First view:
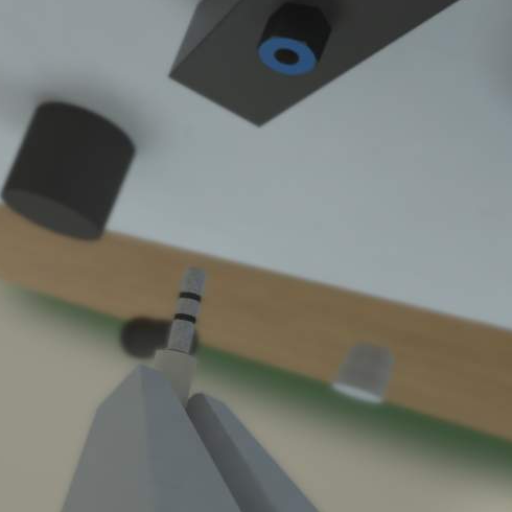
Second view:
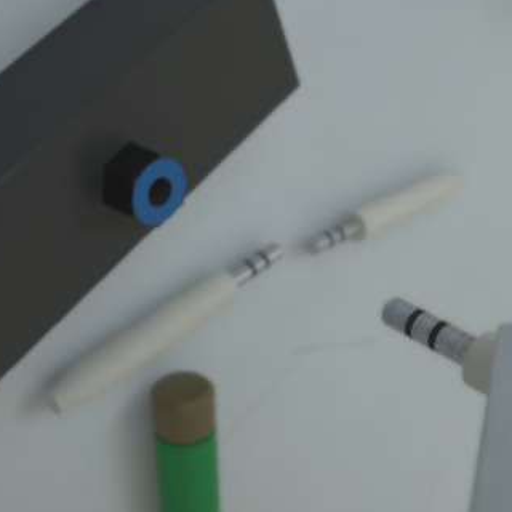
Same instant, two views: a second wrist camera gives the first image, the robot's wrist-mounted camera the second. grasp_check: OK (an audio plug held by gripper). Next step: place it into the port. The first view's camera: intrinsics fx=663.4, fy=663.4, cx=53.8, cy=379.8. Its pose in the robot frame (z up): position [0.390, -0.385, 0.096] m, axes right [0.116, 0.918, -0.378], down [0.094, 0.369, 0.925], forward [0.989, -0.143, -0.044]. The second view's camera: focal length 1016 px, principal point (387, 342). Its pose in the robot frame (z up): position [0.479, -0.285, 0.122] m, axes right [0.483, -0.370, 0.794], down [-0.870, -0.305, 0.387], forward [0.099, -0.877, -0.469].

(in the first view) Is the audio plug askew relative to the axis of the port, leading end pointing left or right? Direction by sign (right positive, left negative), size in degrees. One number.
-8
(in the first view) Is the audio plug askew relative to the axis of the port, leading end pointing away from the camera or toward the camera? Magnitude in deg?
4° away
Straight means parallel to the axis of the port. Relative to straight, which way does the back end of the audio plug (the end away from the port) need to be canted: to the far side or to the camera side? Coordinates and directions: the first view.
Far side
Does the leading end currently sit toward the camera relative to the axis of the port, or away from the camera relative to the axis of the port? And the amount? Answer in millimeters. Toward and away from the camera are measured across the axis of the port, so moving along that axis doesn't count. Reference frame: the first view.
1.1 mm toward
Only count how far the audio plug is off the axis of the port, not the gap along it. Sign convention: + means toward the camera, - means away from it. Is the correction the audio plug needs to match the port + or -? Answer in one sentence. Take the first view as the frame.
The correction is -.
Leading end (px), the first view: (196, 270)
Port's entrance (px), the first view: (286, 56)
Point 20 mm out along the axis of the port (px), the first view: (241, 169)
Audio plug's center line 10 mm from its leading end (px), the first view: (182, 331)
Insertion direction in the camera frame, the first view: [0.38, -0.92, 0.04]
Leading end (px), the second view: (389, 309)
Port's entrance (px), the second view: (159, 192)
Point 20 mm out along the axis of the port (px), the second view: (273, 244)
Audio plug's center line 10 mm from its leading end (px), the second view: (454, 343)
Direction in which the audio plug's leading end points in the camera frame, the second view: [-0.70, -0.39, 0.60]
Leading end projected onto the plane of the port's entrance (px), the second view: (158, 201)
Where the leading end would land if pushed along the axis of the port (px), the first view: (284, 51)
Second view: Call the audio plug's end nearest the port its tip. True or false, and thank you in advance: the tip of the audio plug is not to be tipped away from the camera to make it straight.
True
